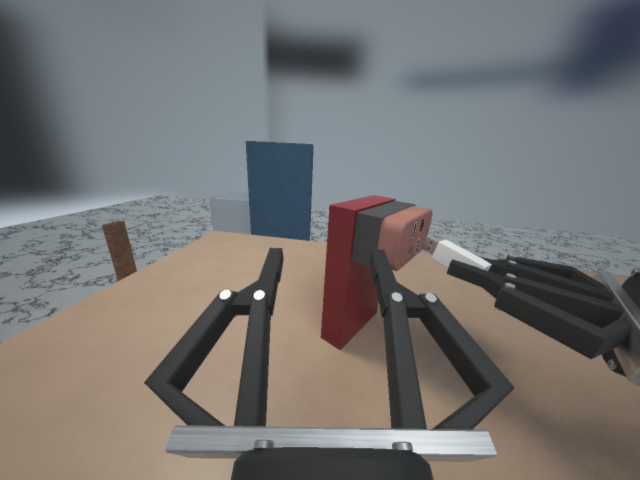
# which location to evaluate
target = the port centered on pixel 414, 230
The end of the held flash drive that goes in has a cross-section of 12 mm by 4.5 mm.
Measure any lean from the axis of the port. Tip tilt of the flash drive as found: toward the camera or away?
As found, the tip is tilted 14° away from the camera.
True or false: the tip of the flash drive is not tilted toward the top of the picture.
False
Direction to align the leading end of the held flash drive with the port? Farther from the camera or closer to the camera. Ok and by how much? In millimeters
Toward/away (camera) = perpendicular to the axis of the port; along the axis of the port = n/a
Can't tell exactly from this view: somewhere between 8 mm closer and 5 mm farther. I'd look again from closer, or from another side.
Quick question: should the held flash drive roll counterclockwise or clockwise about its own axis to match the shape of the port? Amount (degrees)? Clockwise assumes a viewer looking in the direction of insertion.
Hard to tell from this view: probably between 4° clockwise and 28° counterclockwise. A closer look or another angle would help.
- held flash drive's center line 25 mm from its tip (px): (453, 258)
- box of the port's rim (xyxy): [412, 222, 416, 237]
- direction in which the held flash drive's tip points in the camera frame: [-0.52, -0.48, 0.70]
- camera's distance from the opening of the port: 21.4 cm
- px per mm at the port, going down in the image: 1.2
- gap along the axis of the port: 12 mm
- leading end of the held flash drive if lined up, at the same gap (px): (428, 233)
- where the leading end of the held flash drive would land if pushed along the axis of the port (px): (411, 238)
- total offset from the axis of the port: 7 mm
